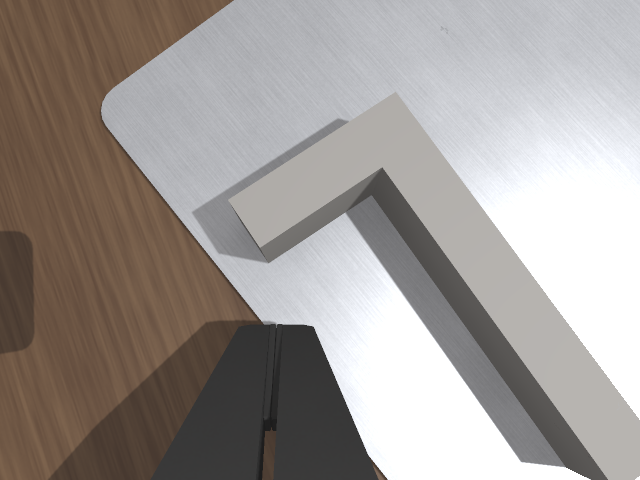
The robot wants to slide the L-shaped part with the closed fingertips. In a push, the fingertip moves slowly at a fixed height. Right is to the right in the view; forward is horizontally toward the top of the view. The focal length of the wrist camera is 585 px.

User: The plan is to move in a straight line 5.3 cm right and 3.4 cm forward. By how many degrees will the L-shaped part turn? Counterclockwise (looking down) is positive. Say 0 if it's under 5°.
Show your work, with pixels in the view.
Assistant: The push goes from [276, 330] to [465, 206].
In the view, it goes mostly right.
The center of mass is at [438, 263].
The push's line passes above the center of mass.
Pushing right, above the center of mass, turns it clockwise.
Answer: -11
